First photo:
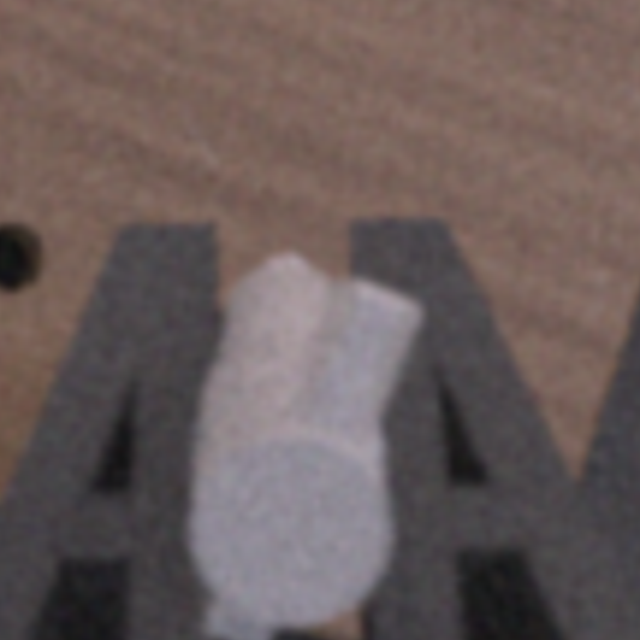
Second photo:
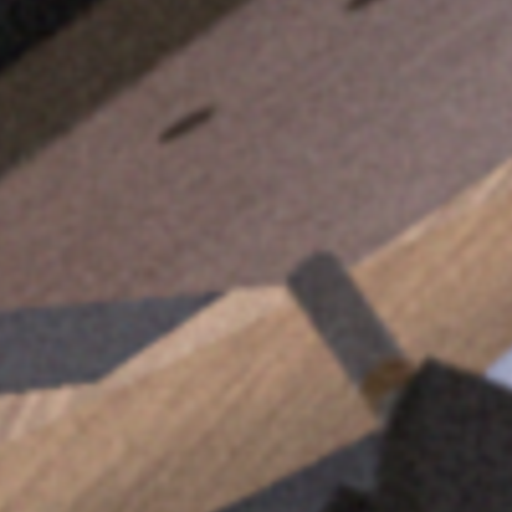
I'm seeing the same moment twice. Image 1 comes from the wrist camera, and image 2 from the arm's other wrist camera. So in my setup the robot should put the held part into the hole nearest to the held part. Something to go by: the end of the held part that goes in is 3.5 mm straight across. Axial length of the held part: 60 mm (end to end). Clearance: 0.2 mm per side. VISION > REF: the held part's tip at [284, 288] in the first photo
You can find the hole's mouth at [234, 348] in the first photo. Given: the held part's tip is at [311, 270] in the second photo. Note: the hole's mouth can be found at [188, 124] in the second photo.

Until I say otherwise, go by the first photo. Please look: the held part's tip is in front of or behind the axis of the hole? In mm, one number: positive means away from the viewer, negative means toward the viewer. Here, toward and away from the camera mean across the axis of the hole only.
1
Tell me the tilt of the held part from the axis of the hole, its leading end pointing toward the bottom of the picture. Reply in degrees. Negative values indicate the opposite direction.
-8
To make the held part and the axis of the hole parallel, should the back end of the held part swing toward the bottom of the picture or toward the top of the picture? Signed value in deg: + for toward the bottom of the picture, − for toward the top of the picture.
-8
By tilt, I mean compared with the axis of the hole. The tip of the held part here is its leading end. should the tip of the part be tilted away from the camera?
no
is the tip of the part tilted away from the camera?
yes
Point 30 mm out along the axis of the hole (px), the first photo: [398, 311]
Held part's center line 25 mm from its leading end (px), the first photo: [286, 363]
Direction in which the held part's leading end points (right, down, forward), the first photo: [-0.04, 0.09, 1.00]
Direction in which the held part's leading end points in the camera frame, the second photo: [-0.54, -0.63, 0.55]
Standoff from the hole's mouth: 11 mm
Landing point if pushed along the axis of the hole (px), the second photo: [219, 115]
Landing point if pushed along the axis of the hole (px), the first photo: [232, 302]
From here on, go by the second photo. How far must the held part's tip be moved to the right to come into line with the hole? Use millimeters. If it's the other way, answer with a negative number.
-2
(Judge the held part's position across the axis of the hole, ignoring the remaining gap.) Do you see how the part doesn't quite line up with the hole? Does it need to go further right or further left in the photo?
It needs to go further left.
